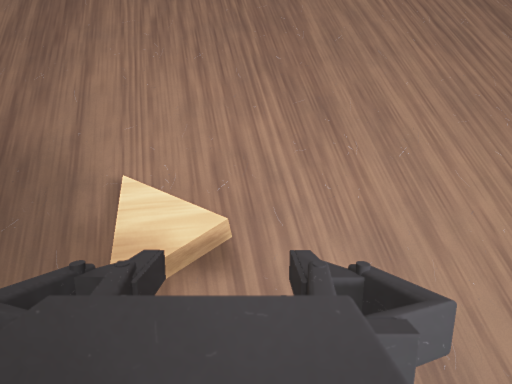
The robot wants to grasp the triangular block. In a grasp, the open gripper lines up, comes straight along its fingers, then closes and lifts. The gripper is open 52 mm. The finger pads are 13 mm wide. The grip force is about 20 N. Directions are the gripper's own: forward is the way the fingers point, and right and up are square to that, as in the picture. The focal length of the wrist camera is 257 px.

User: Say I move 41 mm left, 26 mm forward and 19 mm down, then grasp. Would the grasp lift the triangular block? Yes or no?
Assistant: No

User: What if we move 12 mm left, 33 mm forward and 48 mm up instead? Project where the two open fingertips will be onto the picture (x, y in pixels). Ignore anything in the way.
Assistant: (159, 148) and (260, 149)

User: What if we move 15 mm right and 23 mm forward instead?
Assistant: (209, 245) and (311, 245)
